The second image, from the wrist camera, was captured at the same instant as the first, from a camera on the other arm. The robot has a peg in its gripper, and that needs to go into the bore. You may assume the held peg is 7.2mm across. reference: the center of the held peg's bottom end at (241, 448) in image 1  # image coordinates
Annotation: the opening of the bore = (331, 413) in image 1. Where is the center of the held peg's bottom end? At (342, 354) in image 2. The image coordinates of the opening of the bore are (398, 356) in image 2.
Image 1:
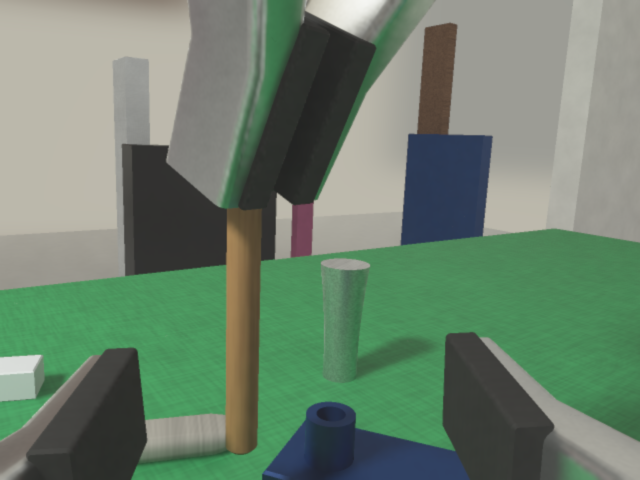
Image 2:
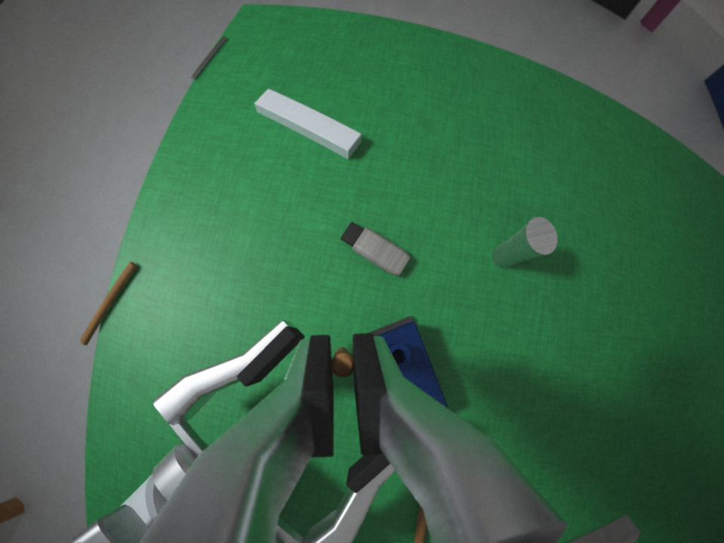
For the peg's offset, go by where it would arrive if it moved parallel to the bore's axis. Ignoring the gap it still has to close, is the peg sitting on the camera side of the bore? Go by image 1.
Yes
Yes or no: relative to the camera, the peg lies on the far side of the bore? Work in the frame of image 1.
No
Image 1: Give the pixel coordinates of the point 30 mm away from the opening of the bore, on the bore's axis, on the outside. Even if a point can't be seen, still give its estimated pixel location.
(336, 306)
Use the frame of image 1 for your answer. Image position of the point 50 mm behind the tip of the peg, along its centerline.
(244, 233)
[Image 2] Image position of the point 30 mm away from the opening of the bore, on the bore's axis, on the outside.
(409, 360)
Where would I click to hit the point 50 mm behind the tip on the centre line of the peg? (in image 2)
(342, 360)
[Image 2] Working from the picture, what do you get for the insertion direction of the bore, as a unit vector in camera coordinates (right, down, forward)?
[-0.05, 0.19, 0.98]
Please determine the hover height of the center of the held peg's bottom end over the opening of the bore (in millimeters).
2.1 mm
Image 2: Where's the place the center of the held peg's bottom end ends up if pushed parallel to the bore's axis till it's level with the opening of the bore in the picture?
(342, 353)
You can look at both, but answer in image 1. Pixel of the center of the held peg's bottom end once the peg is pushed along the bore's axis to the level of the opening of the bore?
(241, 456)
